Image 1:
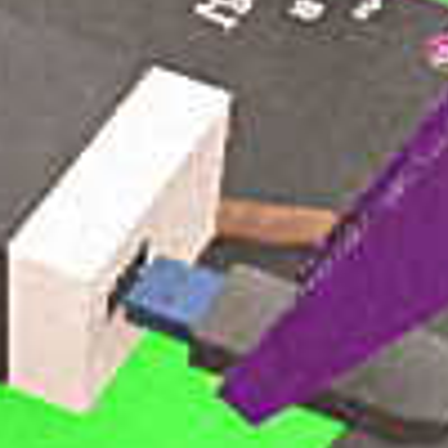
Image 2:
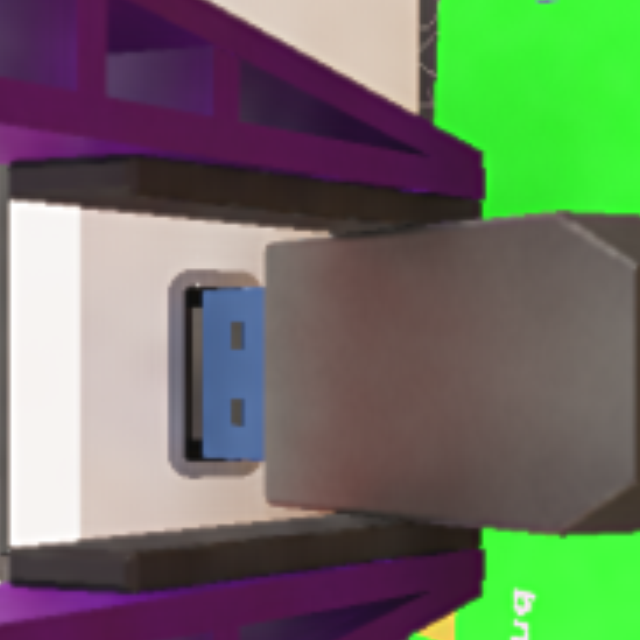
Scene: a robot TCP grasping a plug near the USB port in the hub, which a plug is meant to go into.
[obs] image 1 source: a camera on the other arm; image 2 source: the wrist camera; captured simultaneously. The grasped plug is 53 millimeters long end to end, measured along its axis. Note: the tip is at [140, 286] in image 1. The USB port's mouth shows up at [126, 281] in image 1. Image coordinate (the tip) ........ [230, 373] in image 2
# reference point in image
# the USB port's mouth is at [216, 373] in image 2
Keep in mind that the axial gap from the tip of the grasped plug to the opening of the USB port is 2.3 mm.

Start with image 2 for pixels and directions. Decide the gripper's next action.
It's lined up and straight, so push it straight in.
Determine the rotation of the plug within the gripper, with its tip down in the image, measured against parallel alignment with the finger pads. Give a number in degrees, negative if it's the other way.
0.0
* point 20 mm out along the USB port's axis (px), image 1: [244, 326]
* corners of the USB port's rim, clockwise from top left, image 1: [146, 243], [143, 269], [106, 319], [108, 293]
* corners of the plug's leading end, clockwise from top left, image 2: [201, 290], [258, 291], [258, 456], [201, 457]
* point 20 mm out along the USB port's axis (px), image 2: [348, 374]
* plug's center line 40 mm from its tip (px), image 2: [535, 374]
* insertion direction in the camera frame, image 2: [-0.57, 0.00, 0.82]
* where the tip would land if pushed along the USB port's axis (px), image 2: [216, 373]
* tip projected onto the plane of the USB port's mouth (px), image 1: [126, 281]
